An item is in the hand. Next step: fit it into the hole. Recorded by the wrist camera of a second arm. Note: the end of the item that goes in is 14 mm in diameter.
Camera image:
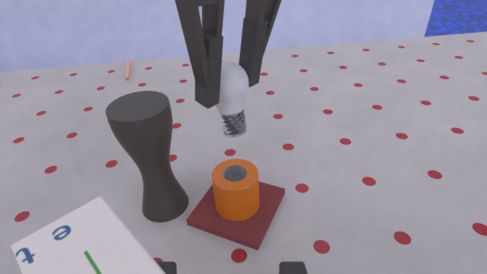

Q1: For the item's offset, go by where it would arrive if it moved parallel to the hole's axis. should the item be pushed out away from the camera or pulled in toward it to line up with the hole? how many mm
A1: pulled in toward the camera, 3.3 mm
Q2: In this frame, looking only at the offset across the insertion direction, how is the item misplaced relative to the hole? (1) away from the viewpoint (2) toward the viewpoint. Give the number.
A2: 1
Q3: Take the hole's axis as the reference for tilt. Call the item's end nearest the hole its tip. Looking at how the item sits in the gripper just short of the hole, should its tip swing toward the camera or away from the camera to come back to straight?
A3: Its tip should swing 7° away from the camera.
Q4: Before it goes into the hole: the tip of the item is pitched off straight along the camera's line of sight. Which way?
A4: Toward the lens
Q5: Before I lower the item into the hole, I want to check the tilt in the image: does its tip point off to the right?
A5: Yes
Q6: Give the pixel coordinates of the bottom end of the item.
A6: [235, 131]
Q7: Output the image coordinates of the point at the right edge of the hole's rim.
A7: [246, 172]
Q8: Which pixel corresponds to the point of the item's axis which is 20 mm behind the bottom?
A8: [229, 99]
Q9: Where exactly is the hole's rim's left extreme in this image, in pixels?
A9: [222, 174]
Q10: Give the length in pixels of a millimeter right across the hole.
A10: 1.6
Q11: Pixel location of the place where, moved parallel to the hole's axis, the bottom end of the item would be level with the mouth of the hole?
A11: [238, 169]
